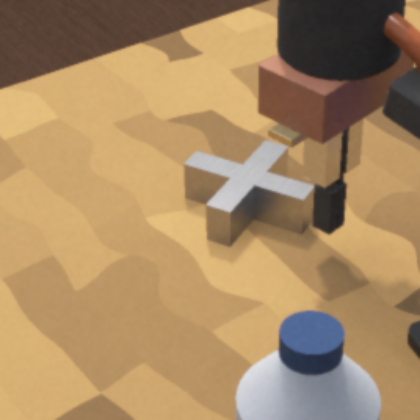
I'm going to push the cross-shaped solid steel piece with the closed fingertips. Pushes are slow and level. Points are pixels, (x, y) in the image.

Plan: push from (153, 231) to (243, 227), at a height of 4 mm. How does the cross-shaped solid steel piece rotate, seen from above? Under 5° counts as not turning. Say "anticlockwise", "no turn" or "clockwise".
anticlockwise

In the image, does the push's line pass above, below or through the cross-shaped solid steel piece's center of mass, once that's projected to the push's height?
Below it

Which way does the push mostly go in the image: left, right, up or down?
right
